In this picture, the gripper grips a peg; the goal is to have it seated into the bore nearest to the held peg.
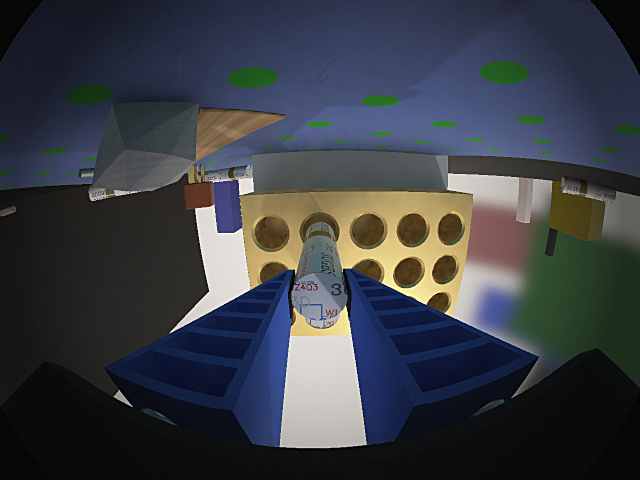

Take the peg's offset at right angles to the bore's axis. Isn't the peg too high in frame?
No

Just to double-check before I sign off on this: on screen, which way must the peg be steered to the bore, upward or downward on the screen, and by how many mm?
Upward, 2.5 mm

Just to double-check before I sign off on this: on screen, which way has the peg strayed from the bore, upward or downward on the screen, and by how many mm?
Downward, 2.5 mm
